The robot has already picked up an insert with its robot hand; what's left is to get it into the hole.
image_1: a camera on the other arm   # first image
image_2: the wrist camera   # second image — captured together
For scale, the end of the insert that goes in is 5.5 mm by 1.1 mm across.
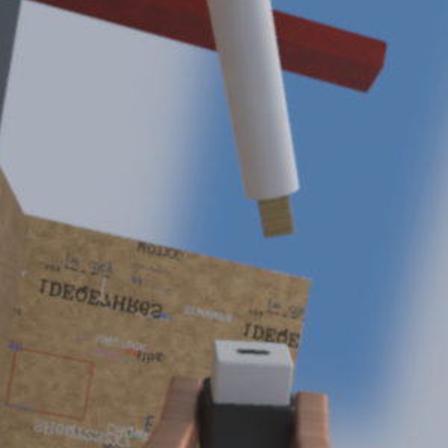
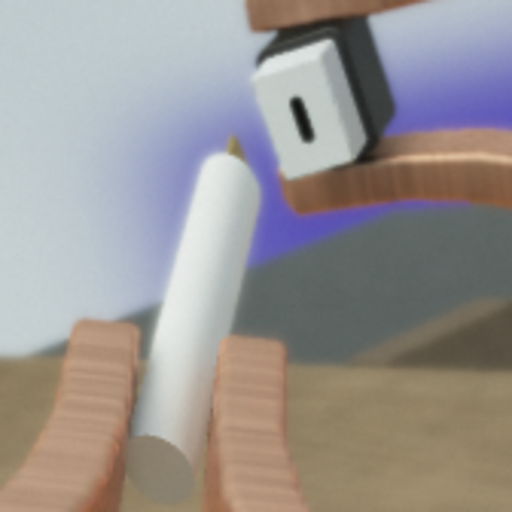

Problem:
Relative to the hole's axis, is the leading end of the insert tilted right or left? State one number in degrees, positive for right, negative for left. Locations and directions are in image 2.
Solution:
-6
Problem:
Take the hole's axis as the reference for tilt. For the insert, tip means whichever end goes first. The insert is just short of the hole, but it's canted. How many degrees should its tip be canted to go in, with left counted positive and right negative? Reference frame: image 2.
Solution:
-6°
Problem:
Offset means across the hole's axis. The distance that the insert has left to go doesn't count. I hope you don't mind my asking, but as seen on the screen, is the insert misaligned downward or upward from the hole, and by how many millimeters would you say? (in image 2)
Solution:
Upward, 2.1 mm
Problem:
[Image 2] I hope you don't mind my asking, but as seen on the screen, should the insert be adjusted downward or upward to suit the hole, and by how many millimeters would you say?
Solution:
Downward, 2.1 mm
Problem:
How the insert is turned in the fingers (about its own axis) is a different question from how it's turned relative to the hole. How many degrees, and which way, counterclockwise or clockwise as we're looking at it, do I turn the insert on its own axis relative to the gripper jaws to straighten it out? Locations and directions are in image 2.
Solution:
26 degrees clockwise
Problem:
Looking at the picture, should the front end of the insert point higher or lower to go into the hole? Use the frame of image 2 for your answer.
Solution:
lower
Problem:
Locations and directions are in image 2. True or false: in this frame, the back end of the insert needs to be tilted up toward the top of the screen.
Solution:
True
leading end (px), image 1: [279, 235]
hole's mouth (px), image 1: [252, 351]
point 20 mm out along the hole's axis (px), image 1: [263, 247]
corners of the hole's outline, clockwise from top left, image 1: [237, 349], [267, 351], [268, 354], [238, 352]
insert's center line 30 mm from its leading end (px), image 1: [246, 47]
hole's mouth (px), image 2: [302, 119]
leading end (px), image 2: [239, 152]
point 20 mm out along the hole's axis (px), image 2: [266, 166]
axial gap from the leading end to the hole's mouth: 21.9 mm
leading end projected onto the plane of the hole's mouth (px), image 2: [281, 102]
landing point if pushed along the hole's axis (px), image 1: [267, 348]
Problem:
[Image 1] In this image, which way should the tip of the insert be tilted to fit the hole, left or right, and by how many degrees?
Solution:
Left, 16 degrees
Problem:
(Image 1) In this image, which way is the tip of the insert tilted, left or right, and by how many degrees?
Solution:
Right, 16 degrees
